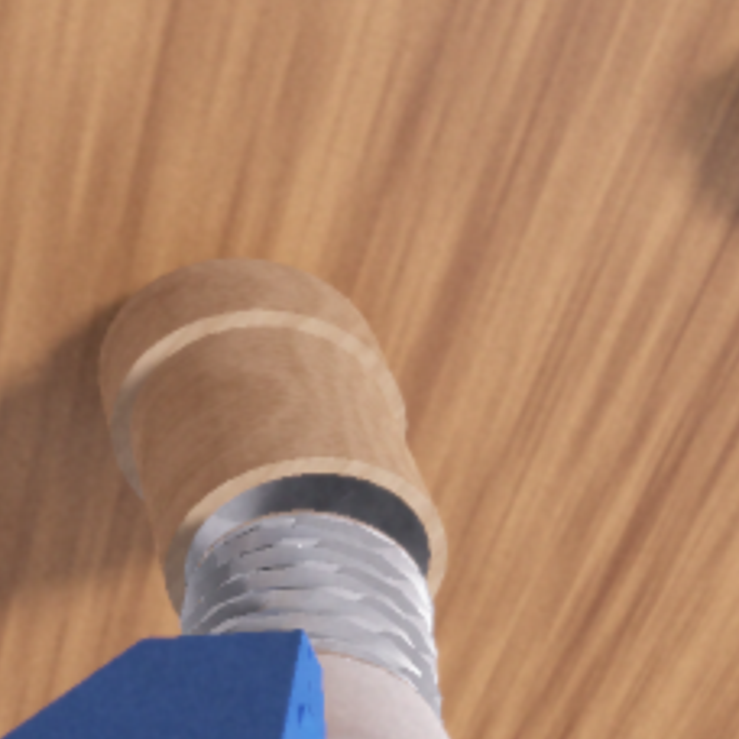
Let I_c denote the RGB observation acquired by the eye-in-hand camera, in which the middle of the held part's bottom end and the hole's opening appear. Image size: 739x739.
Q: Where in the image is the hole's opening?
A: [313, 569]
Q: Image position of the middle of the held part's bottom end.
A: [313, 603]
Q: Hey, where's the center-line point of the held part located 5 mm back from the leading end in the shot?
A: [312, 629]
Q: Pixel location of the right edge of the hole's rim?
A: [428, 539]
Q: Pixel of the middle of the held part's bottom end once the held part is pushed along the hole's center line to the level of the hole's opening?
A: [303, 573]
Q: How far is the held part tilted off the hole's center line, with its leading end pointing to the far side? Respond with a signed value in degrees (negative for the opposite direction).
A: 8
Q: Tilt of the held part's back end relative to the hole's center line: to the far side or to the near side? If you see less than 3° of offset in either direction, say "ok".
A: Near side
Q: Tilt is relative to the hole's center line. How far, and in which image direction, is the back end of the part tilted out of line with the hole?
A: 11° to the left
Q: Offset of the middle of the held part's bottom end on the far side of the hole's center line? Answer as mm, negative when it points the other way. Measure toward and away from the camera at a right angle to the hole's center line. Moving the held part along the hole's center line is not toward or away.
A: 0
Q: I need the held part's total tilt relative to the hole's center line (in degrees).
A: 14
